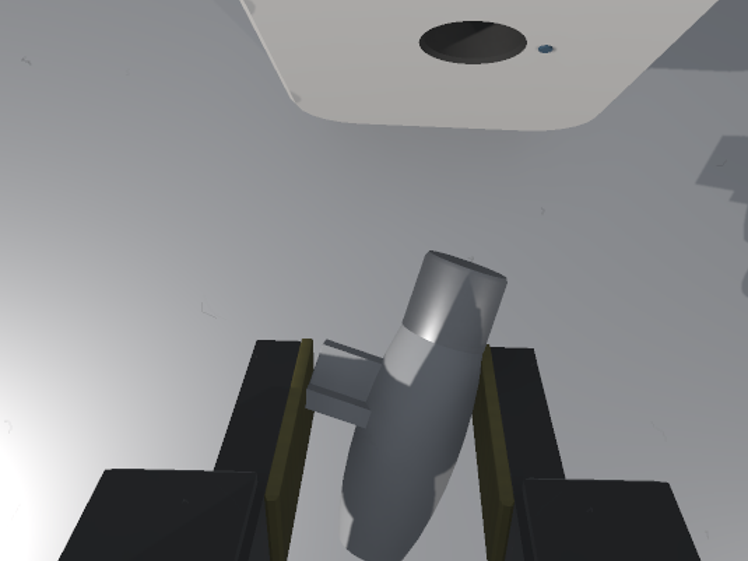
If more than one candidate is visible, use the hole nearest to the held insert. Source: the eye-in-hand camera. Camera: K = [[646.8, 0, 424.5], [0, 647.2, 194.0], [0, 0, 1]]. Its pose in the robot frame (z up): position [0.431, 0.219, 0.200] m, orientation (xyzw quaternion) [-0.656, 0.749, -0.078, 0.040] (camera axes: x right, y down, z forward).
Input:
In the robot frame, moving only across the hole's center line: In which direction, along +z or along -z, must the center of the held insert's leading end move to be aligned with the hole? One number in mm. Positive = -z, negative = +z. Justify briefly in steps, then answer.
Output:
Move right ≈ 0.1 mm, along [-0.17, -0.98, 0.11]
Move to the far side ≈ -4.7 mm, along [-0.02, -0.10, -0.99]
z: 0.1 × 0.11 + -4.7 × -0.99 = 4.7 mm
=> -4.7
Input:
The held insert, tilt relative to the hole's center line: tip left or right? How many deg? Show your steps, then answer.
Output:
Tip at (467, 264)
30 mm back along its center line: (398, 464)
If it were straight, that would be at (462, 489)
The difference has a component of 66.3 px left
At about 7.25 px/mm, that's 66.3 / 7.25 = 9.1 mm
Its rear end leans asin(9.1 / 30) = 18° that way, so its tip points right
=> Right, 18 degrees
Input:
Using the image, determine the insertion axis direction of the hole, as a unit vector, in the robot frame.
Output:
[0.99, -0.17, 0.00]
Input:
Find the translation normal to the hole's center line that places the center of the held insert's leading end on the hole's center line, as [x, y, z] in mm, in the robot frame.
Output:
[0.1, 0.4, 4.7]
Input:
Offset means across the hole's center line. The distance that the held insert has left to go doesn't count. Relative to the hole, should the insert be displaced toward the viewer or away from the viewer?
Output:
Toward the viewer
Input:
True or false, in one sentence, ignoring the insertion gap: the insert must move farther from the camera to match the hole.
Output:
False, it must not move farther from the camera.
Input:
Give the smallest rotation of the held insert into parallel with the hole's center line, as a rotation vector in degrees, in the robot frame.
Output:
[2, 10, 17]
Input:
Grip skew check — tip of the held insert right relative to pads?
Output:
Yes
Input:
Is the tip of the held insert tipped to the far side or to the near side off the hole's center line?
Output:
Near side
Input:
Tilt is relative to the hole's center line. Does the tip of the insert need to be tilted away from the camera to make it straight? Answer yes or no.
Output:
yes
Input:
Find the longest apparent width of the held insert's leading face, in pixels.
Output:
82 px
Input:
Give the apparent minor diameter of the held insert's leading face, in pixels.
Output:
7 px
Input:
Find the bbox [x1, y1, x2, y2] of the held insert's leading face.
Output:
[429, 250, 506, 278]
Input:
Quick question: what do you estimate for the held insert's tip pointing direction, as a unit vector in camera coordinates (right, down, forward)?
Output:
[0.32, -0.95, -0.01]
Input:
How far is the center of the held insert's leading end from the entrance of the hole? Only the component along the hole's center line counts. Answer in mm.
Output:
31.0 mm
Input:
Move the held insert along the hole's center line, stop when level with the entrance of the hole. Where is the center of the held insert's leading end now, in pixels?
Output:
(471, 57)
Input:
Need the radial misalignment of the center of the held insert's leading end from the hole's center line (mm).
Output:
4.7 mm
